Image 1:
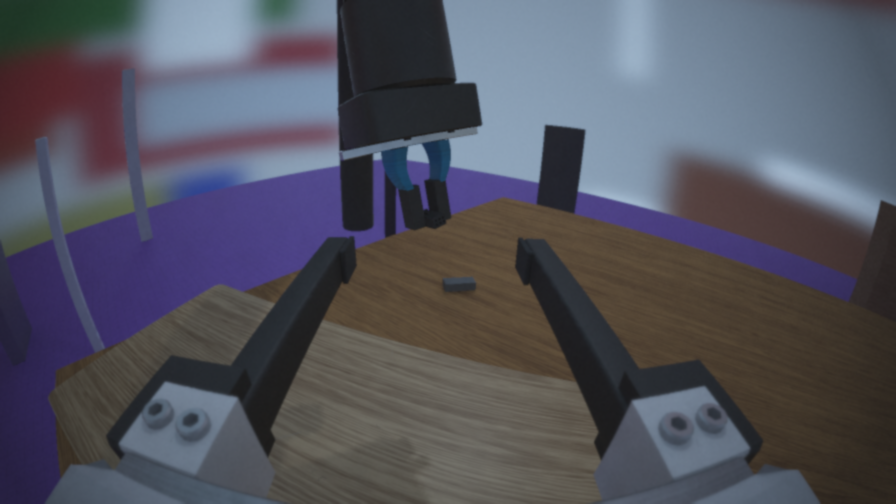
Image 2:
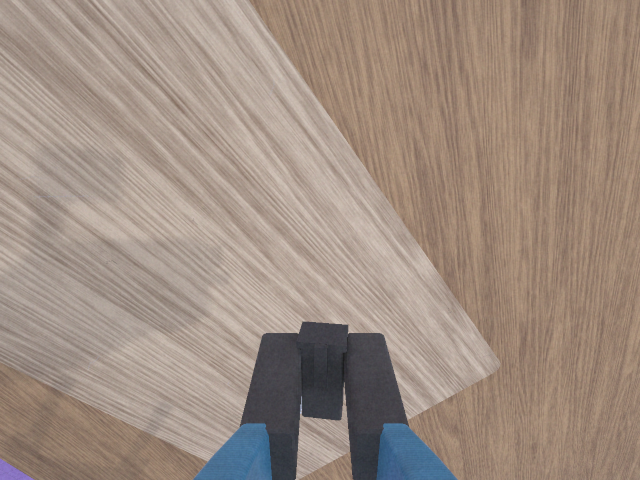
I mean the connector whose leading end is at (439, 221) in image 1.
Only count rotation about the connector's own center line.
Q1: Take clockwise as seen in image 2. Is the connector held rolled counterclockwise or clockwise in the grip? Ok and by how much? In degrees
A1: Clockwise, 8°

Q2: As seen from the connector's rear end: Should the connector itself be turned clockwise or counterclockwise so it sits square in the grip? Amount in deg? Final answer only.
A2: Counterclockwise, 8°

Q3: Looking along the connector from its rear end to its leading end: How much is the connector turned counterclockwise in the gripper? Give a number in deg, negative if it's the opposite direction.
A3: -8

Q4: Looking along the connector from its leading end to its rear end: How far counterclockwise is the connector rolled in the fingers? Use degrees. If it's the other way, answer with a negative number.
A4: +8
